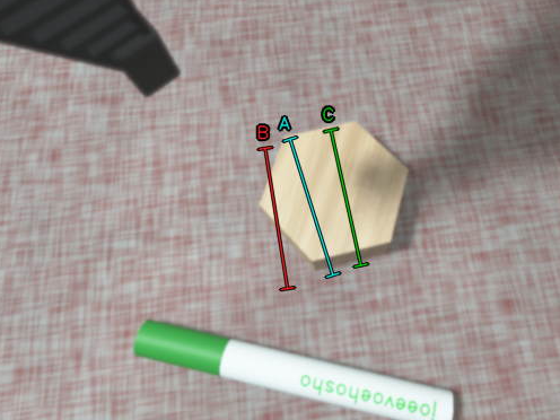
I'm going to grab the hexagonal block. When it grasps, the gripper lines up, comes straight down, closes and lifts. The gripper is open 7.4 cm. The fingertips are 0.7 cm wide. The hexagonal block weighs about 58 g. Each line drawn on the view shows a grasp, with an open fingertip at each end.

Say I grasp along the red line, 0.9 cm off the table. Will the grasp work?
No.
